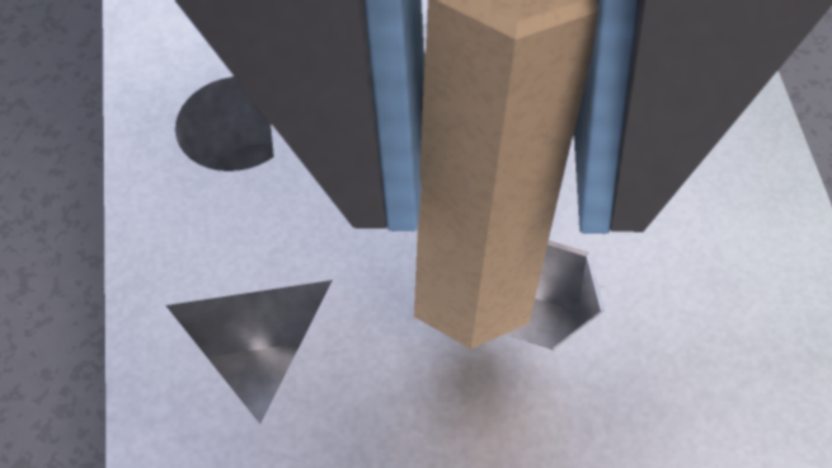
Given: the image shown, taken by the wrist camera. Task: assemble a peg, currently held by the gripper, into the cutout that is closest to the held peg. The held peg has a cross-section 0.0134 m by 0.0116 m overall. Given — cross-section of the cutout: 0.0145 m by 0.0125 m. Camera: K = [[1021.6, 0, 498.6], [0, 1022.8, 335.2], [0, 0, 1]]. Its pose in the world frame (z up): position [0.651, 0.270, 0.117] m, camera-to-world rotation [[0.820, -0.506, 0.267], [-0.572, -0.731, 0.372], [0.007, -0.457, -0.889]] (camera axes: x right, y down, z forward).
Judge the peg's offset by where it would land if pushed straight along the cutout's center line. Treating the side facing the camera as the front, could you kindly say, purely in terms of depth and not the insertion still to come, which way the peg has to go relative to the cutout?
Toward the back

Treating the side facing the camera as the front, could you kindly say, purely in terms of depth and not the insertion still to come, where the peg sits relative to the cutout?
In front of it

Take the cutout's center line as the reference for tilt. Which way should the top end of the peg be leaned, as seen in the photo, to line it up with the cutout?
Left
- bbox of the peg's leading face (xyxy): [421, 250, 521, 342]
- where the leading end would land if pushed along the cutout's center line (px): x=473, y=334

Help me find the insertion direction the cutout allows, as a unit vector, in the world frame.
[0.00, 0.00, -1.00]

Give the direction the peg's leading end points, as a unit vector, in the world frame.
[-0.10, 0.01, -0.99]

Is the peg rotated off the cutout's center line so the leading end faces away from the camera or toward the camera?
toward
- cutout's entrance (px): x=539, y=290
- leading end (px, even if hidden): x=471, y=295

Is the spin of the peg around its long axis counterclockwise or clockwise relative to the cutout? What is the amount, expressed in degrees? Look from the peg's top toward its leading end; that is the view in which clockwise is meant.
clockwise, 11.0°

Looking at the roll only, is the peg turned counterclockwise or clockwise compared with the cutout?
clockwise
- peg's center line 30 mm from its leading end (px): x=499, y=86
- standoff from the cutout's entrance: 8.7 mm
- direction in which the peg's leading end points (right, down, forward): [-0.09, 0.50, 0.86]

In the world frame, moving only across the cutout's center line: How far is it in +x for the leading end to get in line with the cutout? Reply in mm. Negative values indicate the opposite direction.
9.3
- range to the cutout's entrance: 11.5 cm
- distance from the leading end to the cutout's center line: 9.3 mm
